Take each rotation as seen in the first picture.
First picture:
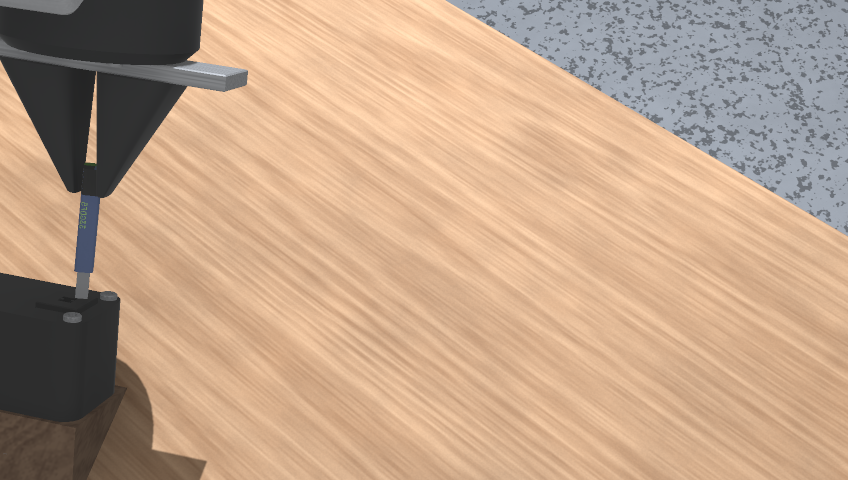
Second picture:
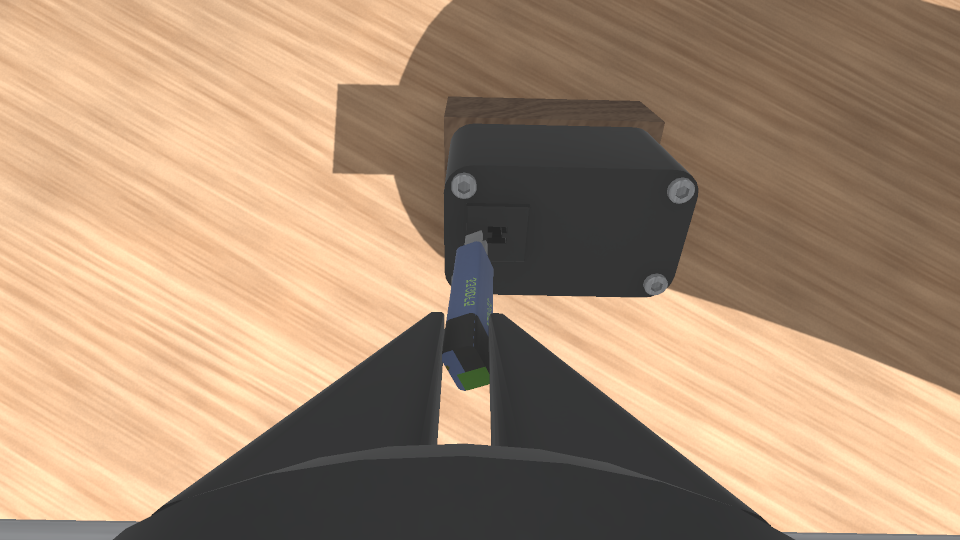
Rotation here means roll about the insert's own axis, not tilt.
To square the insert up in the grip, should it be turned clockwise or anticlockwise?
Clockwise

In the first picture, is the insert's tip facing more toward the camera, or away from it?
Away
